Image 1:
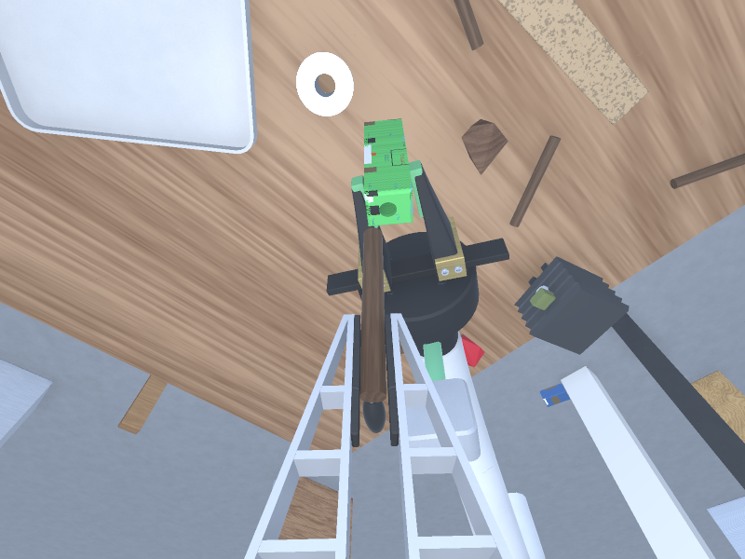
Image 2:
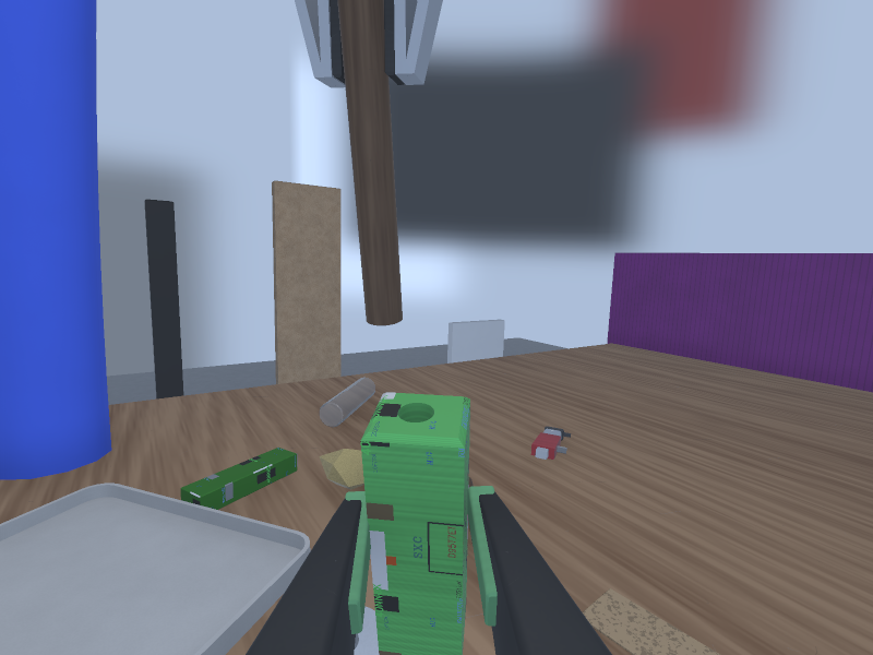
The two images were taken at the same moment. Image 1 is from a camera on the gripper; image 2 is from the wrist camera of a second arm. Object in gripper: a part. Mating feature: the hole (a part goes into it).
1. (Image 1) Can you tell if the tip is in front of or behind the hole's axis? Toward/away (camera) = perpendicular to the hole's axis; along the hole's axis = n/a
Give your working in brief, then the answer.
Image 1: tip at [373, 234], hole at [388, 209]
Image 2: tip at [384, 319], hole at [416, 412]
Let g be the gap along the axis, d the offset away from image 1's camera, and s the offset to the right in image 1
s ≈ -7.5 mm
In image 1 it looks 10.2 mm out along the axis: 0.6 g + 0.8 d + 0.03 s = 10.2
In image 2 it looks 21.0 mm out along the axis: 0.85 g - 0.52 d - 0.12 s = 21.0
Solving: g = 21.7 mm, d = -3.2 mm
Answer: in front

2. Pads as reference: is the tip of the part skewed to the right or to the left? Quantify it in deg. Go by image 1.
1 degree right

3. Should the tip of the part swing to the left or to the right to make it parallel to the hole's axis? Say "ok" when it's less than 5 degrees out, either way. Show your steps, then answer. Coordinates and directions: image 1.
Tip at [373, 234]
50 mm back along its center line: [372, 329]
If it were straight, that would be at [375, 329]
The difference has a component of 2.5 px to the left
At about 2.88 px/mm, that's 2.5 / 2.88 = 0.9 mm
Its back end leans asin(0.9 / 50) = 1° that way, so its tip points to the right
Answer: ok
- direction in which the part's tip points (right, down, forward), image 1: [0.00, -0.74, 0.67]
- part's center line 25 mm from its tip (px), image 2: [376, 205]
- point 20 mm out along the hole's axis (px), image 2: [413, 333]
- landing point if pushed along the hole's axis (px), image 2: [389, 402]
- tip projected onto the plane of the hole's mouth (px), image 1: [372, 204]
